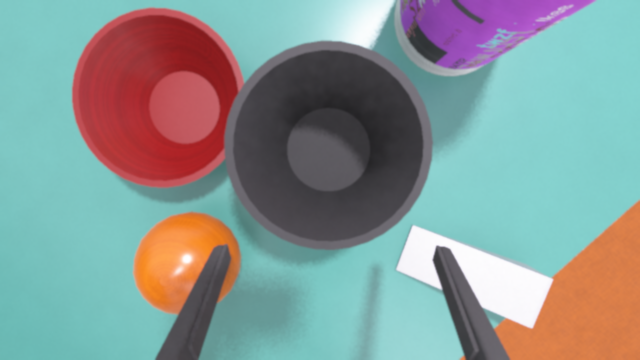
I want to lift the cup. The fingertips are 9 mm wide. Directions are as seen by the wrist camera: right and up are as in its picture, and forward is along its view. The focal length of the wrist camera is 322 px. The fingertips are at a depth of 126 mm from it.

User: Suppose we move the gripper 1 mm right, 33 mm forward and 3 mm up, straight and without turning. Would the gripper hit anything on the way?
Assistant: No

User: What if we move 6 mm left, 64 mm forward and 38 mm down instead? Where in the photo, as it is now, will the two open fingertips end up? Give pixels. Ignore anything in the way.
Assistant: [250, 291] and [385, 292]

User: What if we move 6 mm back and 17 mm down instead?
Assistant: [225, 298] and [439, 300]
